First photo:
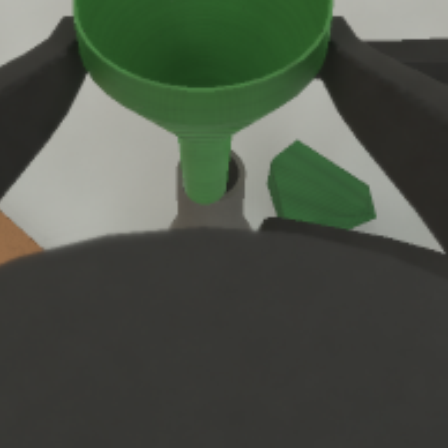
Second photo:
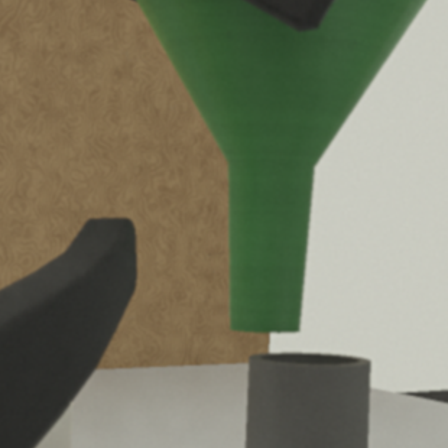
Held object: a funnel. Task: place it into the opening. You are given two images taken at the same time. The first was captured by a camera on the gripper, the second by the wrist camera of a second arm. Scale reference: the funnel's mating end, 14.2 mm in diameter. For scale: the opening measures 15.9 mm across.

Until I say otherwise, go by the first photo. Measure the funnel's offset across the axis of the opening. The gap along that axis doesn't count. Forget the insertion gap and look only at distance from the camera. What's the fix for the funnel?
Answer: Move it away from the camera.
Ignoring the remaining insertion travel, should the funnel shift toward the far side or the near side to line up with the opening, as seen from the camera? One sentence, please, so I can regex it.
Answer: It should shift toward the far side.
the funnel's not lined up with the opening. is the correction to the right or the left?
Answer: to the right
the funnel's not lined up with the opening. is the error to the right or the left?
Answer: to the left
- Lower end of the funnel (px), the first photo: [205, 185]
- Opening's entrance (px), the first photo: [210, 172]
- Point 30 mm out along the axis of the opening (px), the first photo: [211, 101]
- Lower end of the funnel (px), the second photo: [265, 330]
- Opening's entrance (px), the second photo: [310, 358]
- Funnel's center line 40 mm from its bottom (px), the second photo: [275, 83]
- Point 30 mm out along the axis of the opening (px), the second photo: [317, 171]
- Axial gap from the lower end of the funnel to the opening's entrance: 4.1 mm
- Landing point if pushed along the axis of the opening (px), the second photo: [263, 356]
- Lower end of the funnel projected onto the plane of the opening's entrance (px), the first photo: [205, 194]
